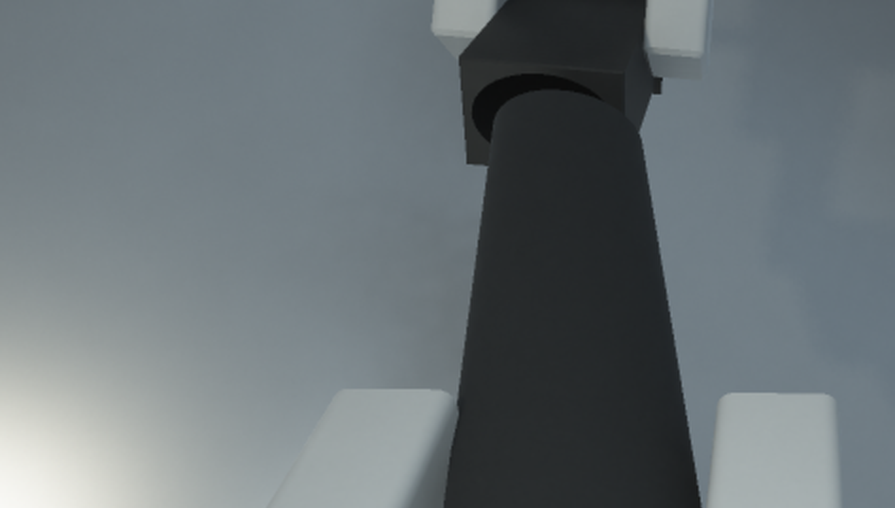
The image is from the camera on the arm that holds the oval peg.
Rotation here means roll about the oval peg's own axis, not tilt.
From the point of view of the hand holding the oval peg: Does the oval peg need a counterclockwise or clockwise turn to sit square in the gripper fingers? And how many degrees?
Counterclockwise, 18.4°
